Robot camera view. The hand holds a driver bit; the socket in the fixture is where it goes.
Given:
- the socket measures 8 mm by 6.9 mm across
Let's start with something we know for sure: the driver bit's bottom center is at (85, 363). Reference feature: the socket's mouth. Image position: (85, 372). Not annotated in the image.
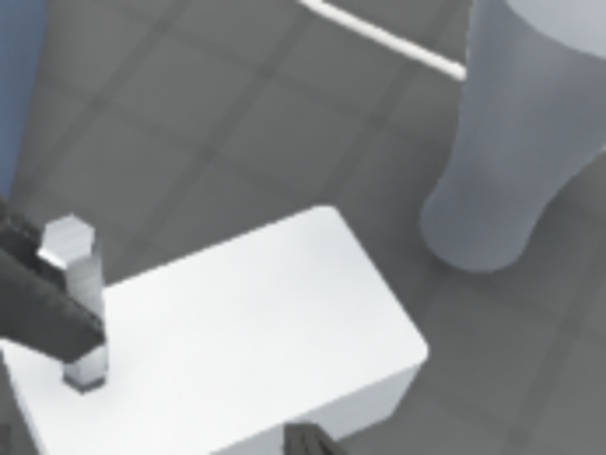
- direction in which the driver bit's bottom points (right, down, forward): [0.00, 0.39, 0.92]
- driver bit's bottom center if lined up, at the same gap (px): (84, 366)

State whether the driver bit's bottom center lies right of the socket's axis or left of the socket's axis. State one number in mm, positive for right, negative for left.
0.3
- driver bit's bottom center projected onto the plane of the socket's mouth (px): (86, 368)

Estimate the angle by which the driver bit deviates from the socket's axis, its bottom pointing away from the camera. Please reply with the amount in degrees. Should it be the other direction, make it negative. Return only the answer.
2

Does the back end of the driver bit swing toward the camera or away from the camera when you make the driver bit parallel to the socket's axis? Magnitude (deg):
away, 2°
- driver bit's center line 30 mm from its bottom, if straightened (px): (71, 252)
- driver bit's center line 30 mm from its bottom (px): (71, 260)
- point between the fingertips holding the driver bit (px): (71, 312)
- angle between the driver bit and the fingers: 23°
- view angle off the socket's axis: 27°
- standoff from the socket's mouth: 2.0 mm
